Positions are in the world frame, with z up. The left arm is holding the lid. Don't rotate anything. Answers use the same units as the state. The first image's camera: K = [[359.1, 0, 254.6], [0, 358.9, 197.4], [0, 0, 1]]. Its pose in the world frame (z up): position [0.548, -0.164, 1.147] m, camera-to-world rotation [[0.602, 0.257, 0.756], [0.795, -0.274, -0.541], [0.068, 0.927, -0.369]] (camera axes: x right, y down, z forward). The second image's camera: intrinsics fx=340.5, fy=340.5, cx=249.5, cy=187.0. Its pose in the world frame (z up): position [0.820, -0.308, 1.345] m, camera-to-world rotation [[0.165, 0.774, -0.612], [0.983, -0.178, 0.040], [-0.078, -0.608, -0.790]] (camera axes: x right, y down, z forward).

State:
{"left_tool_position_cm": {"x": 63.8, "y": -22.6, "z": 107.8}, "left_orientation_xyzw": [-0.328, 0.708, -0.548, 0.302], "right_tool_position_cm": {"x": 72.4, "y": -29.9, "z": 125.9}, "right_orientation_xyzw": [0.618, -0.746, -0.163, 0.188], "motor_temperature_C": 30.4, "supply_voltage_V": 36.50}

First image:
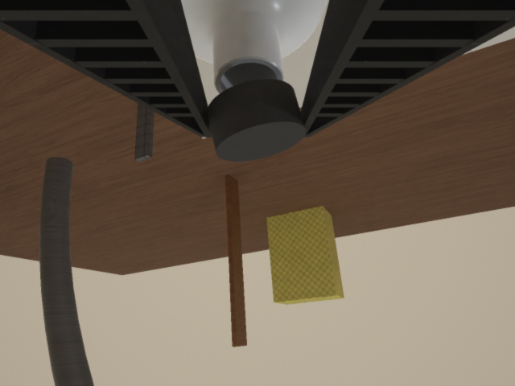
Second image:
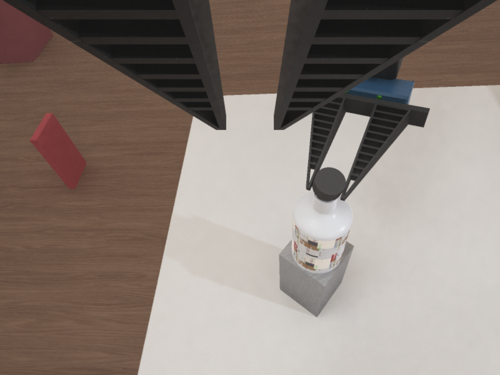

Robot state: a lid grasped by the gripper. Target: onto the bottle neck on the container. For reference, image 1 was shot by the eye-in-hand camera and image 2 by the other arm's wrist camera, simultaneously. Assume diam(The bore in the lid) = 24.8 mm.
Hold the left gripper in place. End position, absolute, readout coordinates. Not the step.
{"x": 63.8, "y": -22.6, "z": 107.8}
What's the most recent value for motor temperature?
30.4 C
